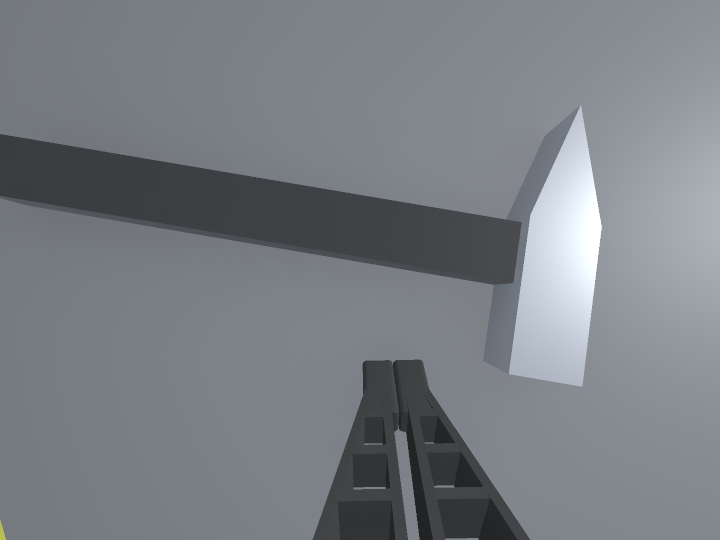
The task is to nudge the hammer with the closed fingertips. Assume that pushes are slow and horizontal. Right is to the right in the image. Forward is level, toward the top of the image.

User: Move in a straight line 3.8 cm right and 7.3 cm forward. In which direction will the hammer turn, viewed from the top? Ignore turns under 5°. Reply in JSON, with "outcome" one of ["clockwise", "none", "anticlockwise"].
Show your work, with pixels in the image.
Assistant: The push goes from (392, 369) to (505, 146).
In the image, it goes mostly up.
The center of mass is at (506, 261).
The push's line passes left of the center of mass.
Pushing up, left of the center of mass, turns it clockwise.
Answer: {"outcome": "clockwise"}
